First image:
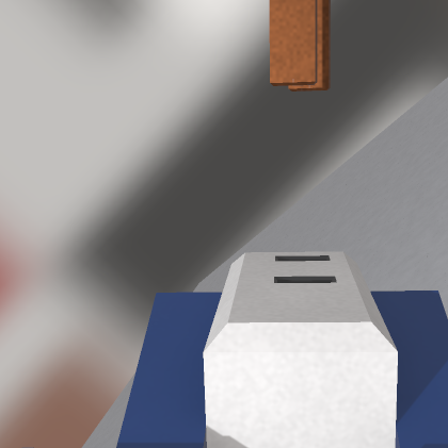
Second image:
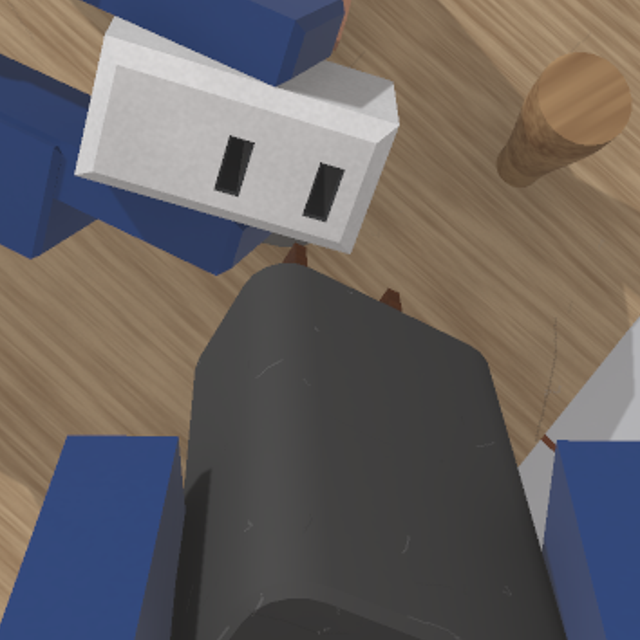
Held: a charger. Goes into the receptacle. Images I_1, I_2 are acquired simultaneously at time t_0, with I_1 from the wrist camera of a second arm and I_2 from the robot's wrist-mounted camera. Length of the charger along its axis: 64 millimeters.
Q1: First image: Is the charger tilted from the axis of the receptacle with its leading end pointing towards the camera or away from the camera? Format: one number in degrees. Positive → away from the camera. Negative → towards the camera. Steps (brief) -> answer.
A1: Leading end at (302,88)
10 mm back along its center line: (301,17)
If it were straight, that would be at (301,16)
The difference has a component of 0.4 px away from the camera
At about 0.85 px/mm, that's 0.4 / 0.85 = 0.5 mm
Its rear end leans asin(0.5 / 10) = 3° that way, so its leading end points towards the camera
Answer: -3

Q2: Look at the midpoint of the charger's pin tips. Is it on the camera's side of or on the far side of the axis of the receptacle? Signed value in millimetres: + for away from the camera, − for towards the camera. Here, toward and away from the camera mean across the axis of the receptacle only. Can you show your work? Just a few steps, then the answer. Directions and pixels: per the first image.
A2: The first image: leading end at (302,88), receptacle at (303,268)
The second image: leading end at (334,286), receptacle at (278,179)
Let g be the gap along the axis, d the offset away from the first image's camera, and s the offset to the right in the first image
s ≈ -0.1 mm
In the first image it looks 26.5 mm out along the axis: 0.97 g + 0.24 d = 26.5
In the second image it looks 7.6 mm across the axis (right is positive): 0.97 d - 0.24 s = 7.6
Solving: g = 25.4 mm, d = 7.8 mm
Answer: 7.8

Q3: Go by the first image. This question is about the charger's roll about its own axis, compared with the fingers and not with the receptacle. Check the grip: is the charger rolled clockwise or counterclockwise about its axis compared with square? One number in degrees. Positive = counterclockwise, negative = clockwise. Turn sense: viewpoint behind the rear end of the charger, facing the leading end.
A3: -30

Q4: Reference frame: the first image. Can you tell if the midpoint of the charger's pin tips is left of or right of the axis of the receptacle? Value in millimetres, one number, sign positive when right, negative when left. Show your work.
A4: Leading end at (302,88), receptacle at (303,268)
Gap along the axis ≈ 25.4 mm
Pushed straight in, it lands at (302,256)
Its miss has a component of 0.9 px left
Scale that way ≈ 6.7 px/mm
Offset = 0.9 / 6.7 = 0.1 mm
Answer: -0.1

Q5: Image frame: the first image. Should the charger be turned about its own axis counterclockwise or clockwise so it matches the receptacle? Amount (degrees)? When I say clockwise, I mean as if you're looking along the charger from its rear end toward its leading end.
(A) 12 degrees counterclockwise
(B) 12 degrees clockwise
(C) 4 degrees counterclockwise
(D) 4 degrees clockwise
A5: A
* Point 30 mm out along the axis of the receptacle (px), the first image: (302,51)
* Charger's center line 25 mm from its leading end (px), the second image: (346,410)
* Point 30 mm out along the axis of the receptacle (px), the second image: (269,287)
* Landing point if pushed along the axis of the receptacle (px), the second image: (333,196)
